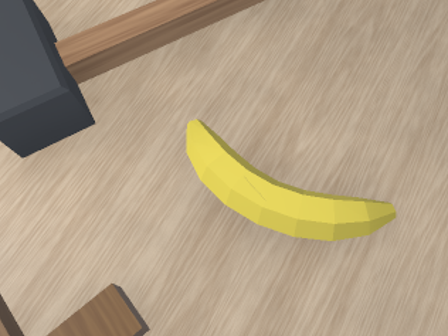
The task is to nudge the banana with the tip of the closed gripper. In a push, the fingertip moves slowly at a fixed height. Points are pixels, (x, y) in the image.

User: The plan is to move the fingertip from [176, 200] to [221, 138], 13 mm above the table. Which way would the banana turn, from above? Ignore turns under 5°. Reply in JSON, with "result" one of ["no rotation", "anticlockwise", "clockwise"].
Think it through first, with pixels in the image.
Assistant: In the image, it goes mostly up.
The center of mass is at [273, 192].
The push's line passes left of the center of mass.
Pushing up, left of the center of mass, turns it clockwise.
Answer: {"result": "clockwise"}
